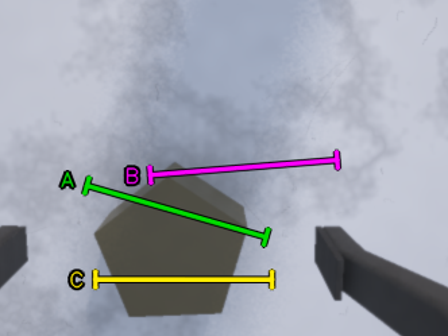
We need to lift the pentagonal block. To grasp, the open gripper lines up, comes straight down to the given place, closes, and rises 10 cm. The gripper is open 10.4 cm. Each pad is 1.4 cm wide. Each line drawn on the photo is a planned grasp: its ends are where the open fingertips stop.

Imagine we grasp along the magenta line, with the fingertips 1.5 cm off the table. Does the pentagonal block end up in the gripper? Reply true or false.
false
